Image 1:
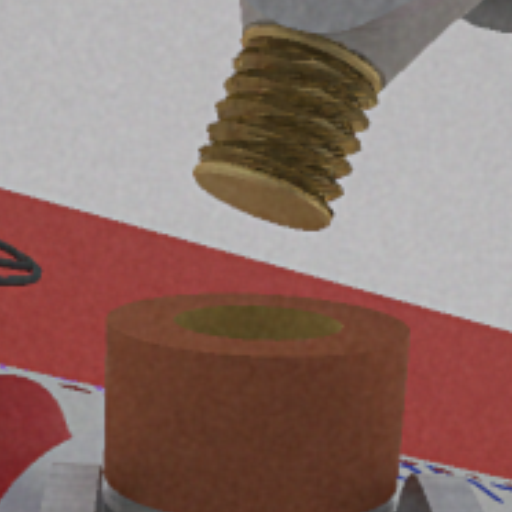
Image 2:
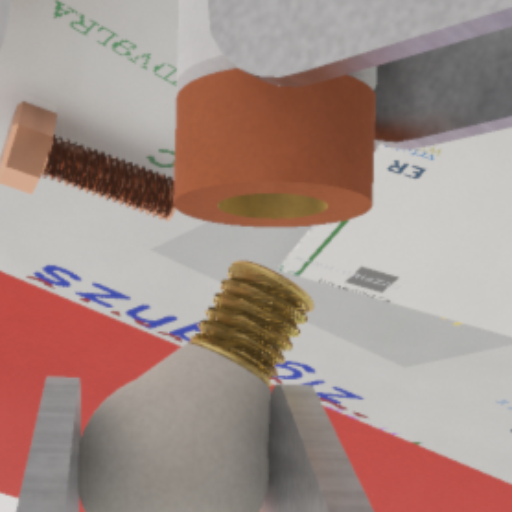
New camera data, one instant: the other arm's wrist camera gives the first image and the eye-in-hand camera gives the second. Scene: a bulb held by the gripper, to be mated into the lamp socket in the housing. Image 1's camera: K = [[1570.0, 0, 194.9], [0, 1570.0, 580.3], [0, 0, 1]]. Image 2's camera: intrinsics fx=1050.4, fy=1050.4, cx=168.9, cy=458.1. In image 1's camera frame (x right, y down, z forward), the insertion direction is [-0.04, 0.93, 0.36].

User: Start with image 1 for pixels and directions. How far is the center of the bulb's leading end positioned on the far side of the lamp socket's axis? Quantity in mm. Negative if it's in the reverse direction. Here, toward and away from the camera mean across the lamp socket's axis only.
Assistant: -0.4
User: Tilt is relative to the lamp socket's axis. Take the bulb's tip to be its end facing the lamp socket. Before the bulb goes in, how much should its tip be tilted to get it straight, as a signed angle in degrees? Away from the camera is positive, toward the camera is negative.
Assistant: +21°
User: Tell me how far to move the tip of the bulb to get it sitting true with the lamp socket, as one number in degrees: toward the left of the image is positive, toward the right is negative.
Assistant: -18°
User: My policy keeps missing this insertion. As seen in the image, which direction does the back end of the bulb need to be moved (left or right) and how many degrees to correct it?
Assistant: Left, 18 degrees
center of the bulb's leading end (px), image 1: (259, 202)
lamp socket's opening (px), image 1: (257, 322)
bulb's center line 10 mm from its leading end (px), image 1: (305, 82)
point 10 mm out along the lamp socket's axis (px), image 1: (264, 195)
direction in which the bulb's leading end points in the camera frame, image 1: [-0.35, 0.94, 0.01]
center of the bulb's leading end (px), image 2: (274, 283)
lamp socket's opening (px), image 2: (272, 206)
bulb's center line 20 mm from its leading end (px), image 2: (196, 424)
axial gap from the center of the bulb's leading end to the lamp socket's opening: 9.5 mm
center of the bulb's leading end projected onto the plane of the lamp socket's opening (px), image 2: (276, 206)
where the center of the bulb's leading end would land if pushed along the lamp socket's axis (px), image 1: (253, 323)
